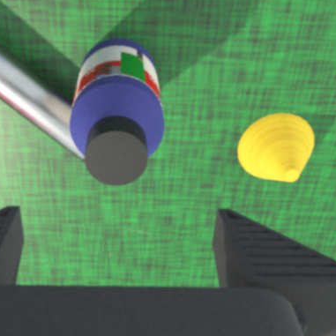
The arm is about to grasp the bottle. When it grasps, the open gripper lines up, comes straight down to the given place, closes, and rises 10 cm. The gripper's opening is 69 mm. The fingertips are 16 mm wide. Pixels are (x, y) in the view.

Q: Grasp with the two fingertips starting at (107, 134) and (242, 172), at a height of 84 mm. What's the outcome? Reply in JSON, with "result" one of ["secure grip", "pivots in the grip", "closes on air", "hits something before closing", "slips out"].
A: {"result": "hits something before closing"}
